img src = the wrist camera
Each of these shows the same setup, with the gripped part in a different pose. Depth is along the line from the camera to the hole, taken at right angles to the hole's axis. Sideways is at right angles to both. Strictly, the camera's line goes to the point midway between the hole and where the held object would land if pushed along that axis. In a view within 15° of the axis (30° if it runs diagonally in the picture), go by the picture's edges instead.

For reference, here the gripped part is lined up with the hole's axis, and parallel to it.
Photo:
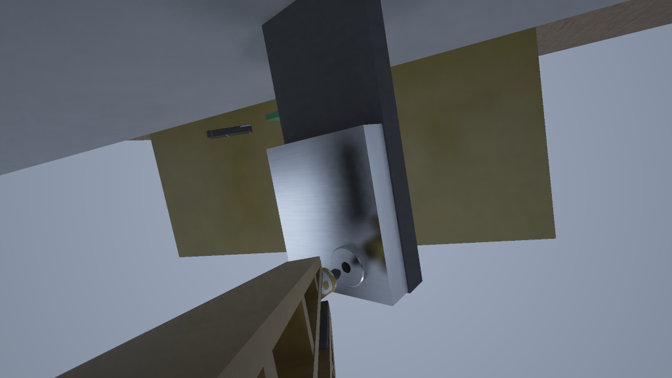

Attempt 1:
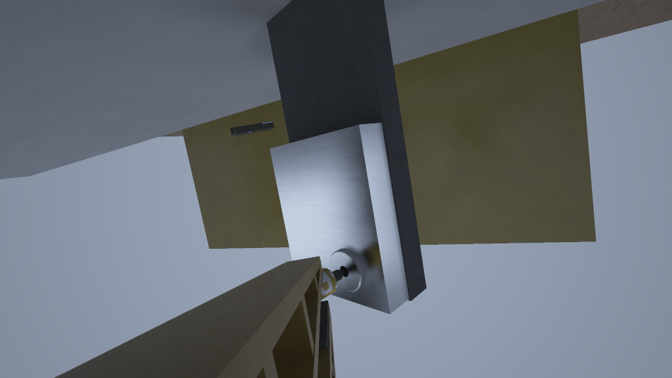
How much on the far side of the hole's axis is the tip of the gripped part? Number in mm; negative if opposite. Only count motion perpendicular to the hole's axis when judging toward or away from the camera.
0
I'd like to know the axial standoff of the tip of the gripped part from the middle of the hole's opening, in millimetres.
1

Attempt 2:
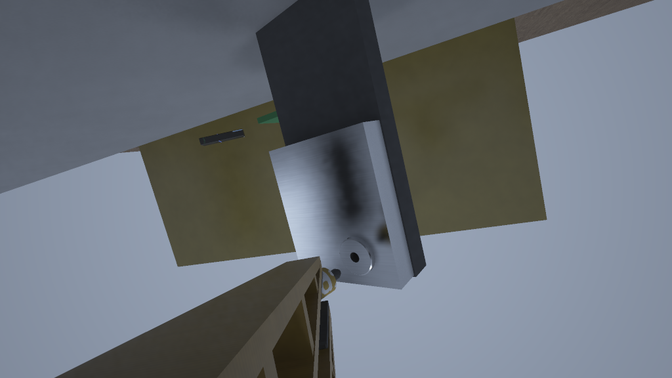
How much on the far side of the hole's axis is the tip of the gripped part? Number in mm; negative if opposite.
-1
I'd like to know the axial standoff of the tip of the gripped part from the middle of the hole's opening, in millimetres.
12

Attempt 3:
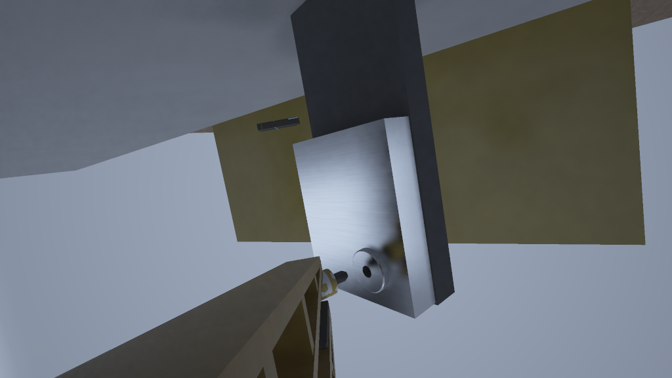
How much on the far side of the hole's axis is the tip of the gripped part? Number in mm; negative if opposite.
+4
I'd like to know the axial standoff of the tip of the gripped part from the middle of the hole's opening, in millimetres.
5

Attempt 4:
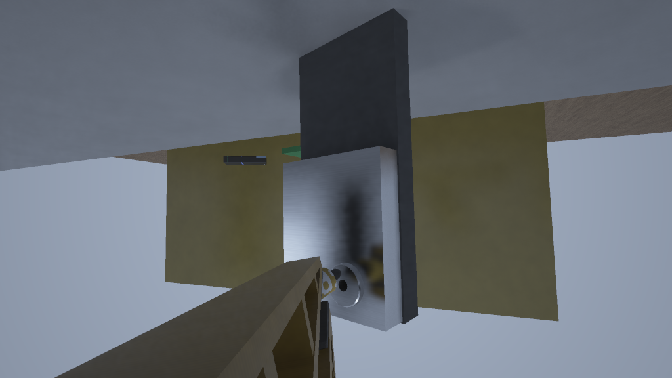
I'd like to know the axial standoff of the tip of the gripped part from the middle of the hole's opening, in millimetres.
2

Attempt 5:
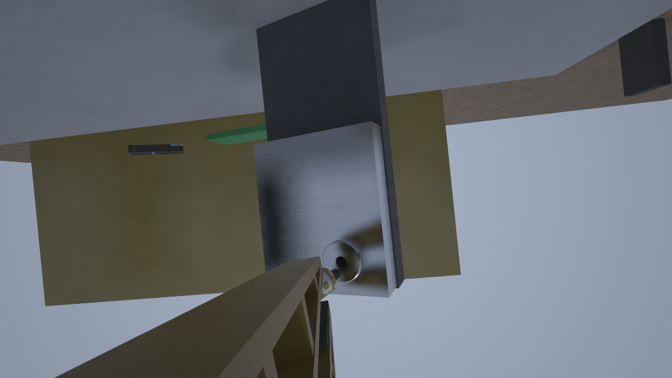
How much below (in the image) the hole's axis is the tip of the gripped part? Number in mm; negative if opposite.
+3
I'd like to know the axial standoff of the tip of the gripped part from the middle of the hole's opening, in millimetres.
3

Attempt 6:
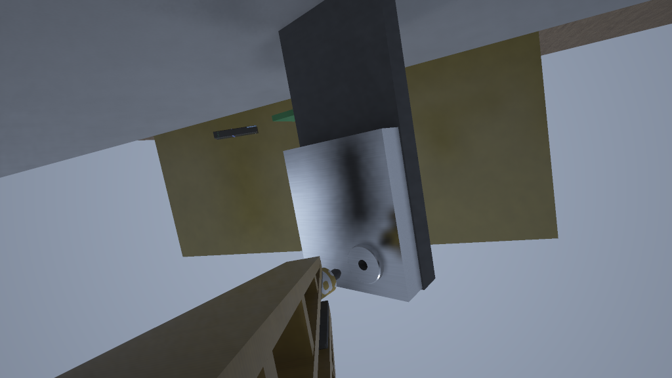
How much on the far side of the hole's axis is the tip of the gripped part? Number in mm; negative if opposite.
+1
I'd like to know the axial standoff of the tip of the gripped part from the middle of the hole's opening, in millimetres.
12

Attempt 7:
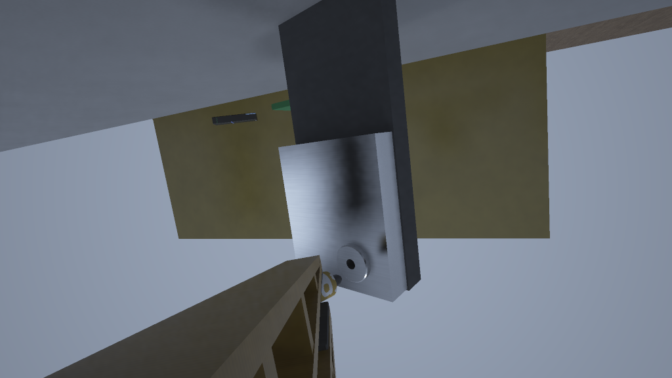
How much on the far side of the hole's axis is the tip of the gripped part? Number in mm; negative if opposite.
-3
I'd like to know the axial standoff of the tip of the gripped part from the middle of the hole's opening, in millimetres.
11
